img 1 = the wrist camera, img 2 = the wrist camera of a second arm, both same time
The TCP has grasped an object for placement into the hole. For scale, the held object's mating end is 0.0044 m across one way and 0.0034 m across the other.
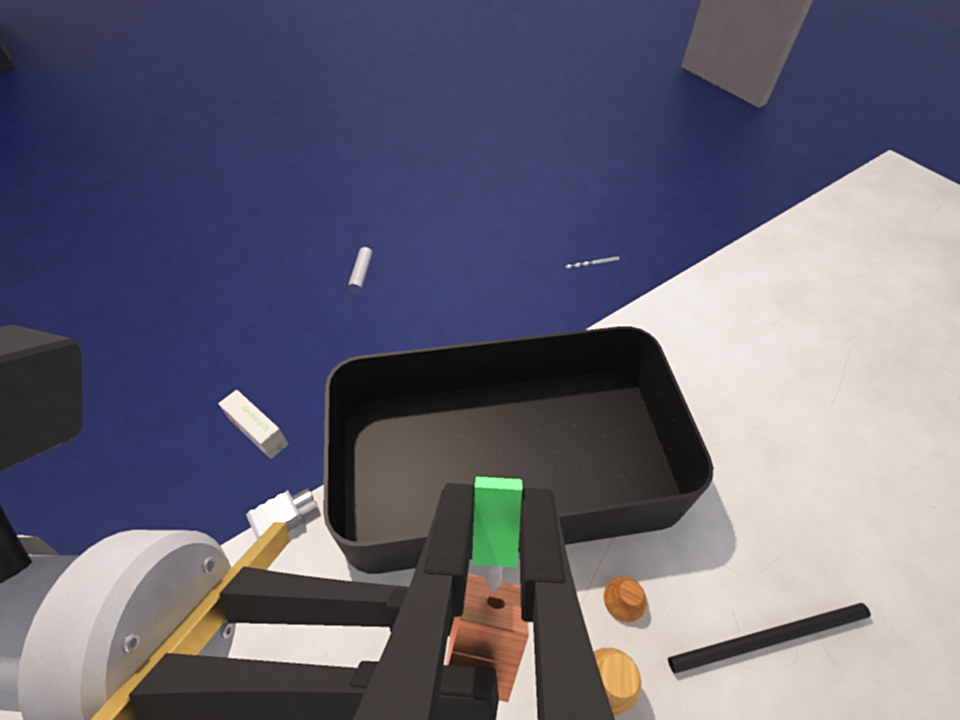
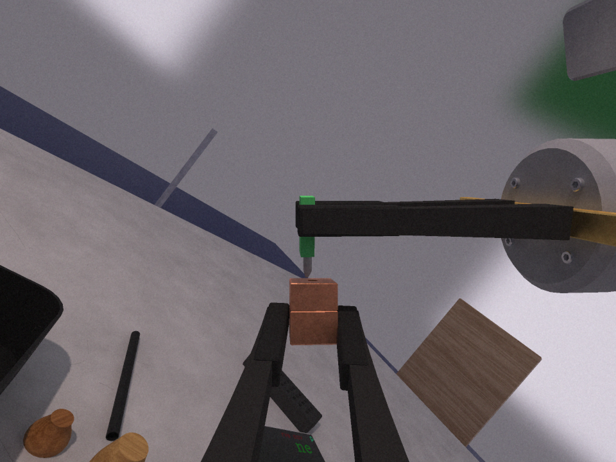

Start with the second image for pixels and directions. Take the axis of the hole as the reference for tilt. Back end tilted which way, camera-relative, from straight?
Toward the camera.
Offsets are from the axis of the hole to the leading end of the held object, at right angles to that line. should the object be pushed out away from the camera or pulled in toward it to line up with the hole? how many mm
pushed out away from the camera, 1 mm
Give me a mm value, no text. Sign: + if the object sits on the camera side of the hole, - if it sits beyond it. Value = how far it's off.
1
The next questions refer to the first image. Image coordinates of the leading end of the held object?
(493, 589)
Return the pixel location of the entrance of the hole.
(495, 601)
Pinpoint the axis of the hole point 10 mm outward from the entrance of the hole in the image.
(504, 571)
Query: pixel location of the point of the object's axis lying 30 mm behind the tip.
(498, 492)
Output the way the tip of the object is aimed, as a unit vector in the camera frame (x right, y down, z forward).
[-0.04, 0.96, 0.27]
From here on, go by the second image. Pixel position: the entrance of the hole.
(312, 280)
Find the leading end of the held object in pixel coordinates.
(306, 276)
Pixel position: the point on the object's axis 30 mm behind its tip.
(306, 203)
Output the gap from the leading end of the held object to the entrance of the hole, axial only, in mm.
2 mm
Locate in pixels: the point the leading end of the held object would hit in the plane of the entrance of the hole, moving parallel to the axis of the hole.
(306, 280)
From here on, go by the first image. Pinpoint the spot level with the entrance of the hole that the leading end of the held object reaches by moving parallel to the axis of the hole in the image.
(491, 594)
